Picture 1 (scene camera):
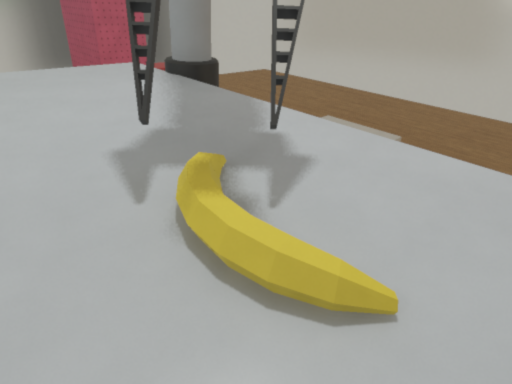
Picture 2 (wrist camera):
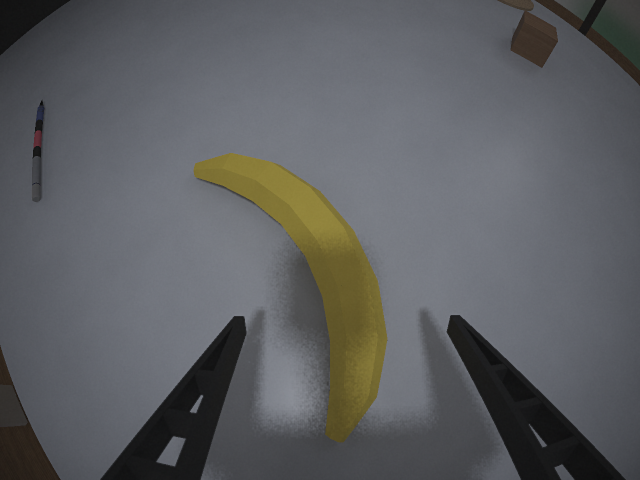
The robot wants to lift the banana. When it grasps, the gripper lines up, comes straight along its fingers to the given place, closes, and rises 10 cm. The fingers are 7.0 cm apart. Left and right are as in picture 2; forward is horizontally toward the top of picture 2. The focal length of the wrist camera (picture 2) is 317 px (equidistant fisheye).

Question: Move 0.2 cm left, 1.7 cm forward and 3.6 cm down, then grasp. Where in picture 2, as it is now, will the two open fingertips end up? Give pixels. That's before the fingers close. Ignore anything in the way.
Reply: [261, 295] and [412, 296]

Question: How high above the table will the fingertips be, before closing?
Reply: 1.0 cm

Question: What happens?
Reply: It's held firmly, and lifts cleanly.
